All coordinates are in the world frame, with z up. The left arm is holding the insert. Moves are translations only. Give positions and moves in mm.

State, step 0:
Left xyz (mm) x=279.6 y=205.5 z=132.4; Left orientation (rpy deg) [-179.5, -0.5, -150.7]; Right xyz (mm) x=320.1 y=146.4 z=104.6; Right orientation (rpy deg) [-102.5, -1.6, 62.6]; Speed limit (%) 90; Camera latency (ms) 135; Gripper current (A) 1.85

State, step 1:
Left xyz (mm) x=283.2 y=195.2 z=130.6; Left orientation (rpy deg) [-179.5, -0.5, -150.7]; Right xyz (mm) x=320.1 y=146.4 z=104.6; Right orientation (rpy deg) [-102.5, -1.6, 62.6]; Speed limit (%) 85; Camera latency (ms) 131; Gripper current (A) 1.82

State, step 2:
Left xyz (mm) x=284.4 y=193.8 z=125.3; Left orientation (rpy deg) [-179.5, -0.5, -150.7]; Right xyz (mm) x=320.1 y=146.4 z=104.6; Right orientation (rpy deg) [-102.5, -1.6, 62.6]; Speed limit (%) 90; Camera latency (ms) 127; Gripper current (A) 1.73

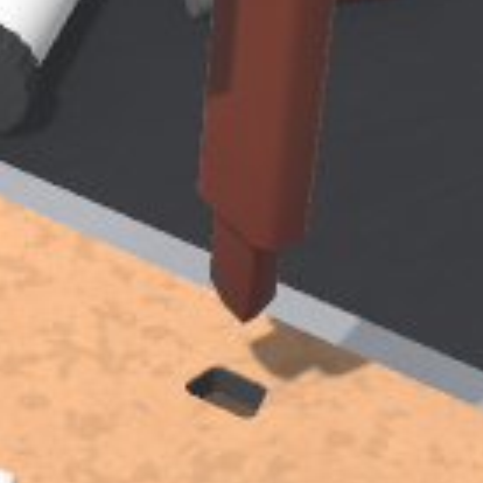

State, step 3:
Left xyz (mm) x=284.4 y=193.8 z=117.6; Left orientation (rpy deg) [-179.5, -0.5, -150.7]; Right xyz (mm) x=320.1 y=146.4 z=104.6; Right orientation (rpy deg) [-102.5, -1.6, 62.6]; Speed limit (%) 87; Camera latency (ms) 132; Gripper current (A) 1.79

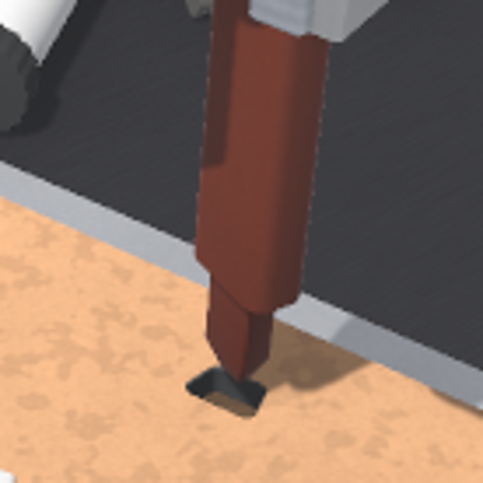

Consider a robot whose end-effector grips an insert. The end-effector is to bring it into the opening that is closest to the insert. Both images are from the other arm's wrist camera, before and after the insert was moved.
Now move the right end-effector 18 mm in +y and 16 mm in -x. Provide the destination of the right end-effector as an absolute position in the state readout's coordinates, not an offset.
x=304.1 y=164.4 z=104.6
